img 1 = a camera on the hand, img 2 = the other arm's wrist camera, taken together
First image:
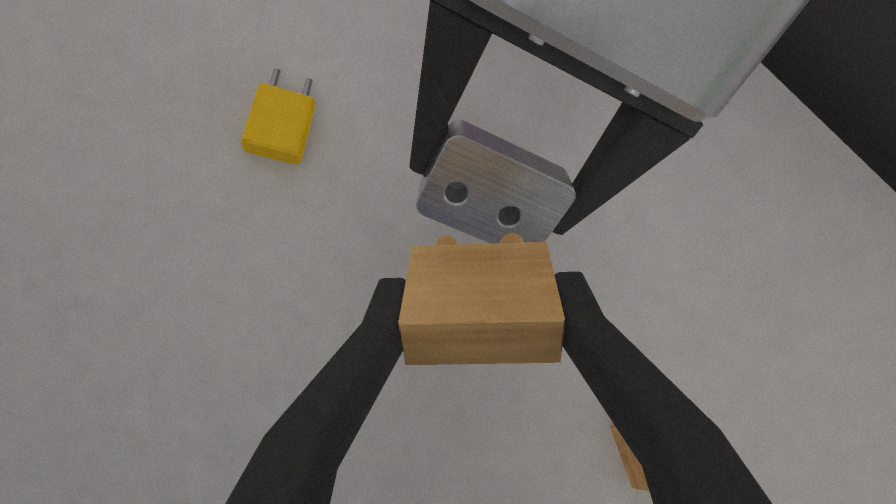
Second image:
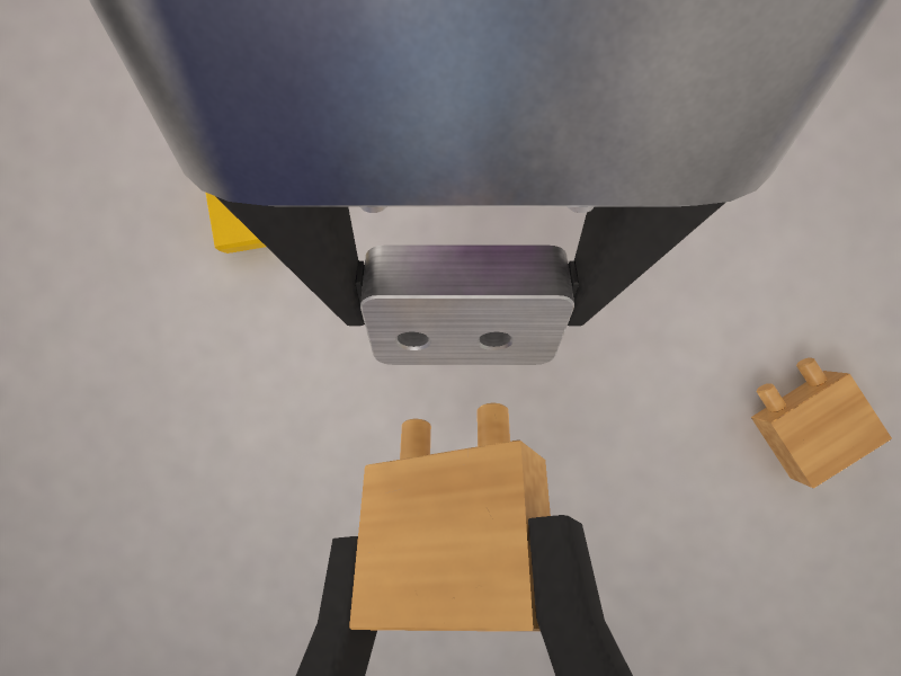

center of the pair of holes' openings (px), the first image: (483, 205)
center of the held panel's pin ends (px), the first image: (478, 243)
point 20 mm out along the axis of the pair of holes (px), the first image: (485, 234)
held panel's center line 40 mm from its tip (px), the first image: (480, 323)
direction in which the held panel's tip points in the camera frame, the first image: [0.04, -0.57, 0.82]
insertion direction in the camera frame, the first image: [0.03, -0.57, 0.82]
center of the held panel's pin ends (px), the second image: (453, 416)
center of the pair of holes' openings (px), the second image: (454, 341)
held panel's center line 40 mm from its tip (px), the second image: (452, 588)
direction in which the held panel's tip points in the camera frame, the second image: [0.01, -0.86, 0.51]
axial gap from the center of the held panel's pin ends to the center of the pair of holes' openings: 20.0 mm
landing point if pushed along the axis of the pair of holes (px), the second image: (452, 348)
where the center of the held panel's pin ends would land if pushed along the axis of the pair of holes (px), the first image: (477, 213)
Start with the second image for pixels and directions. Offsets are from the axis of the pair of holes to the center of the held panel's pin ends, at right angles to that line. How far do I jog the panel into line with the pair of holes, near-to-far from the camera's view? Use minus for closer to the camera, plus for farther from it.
-4.1 mm
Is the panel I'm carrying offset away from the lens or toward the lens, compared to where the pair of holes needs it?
It's offset away from the lens.
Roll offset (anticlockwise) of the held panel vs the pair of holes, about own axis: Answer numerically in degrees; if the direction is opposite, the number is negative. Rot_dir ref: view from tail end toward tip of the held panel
29
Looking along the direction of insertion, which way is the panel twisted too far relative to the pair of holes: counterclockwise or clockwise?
counterclockwise
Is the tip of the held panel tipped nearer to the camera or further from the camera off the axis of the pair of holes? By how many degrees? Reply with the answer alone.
0°
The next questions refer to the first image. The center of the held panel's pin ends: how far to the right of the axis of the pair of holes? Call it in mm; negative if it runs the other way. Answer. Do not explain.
-2.3
